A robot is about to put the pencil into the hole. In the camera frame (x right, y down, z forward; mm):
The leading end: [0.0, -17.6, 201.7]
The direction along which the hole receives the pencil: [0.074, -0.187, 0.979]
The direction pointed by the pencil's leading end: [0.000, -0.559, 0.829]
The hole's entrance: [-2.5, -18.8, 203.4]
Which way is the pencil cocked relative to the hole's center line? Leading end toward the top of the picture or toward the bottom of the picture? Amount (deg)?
Up, 23°
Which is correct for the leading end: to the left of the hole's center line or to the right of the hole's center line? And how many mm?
Right, 2.6 mm
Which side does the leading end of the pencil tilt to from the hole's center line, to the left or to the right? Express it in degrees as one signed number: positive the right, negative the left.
-4
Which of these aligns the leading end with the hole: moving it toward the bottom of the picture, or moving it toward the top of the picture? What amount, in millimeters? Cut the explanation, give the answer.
Up, 0.9 mm
